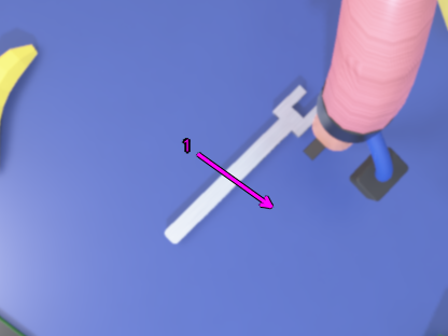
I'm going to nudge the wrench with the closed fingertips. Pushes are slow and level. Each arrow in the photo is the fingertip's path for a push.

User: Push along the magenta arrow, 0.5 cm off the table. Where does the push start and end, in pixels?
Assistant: From [198, 154] to [270, 206]

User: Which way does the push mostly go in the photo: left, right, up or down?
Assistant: right

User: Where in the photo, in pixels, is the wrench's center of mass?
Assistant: [248, 161]

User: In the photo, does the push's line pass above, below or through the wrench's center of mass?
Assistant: Below it

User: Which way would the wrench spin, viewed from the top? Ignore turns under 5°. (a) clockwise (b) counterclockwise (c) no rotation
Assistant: b
